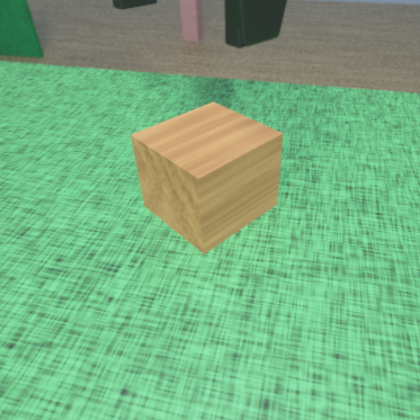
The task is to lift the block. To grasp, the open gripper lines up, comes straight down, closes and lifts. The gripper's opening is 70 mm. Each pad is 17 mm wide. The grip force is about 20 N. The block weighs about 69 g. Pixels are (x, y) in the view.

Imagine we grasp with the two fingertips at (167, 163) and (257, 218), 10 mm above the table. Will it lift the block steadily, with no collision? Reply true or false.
true
